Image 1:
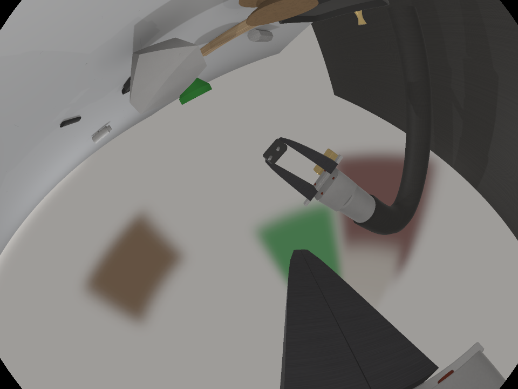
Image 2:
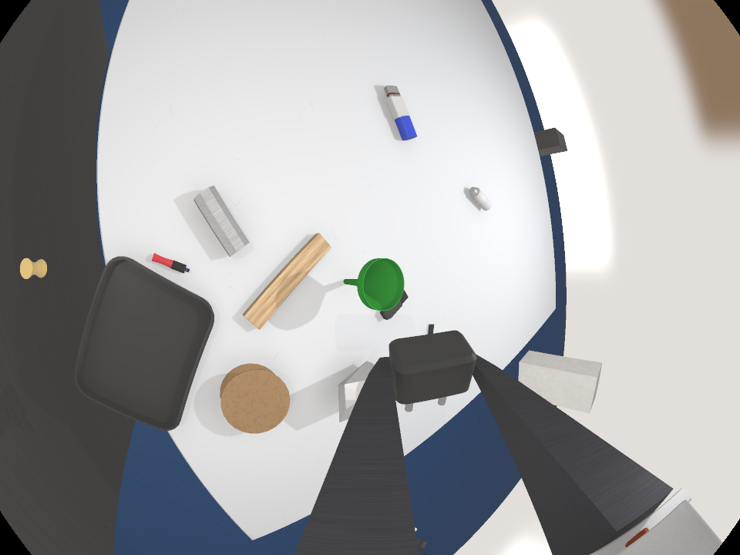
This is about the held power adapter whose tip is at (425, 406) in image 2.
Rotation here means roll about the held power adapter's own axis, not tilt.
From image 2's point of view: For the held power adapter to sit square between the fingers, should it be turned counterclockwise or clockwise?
Clockwise
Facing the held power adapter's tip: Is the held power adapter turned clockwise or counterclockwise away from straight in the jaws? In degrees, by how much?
Clockwise, 8°
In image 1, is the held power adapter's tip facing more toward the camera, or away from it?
Toward
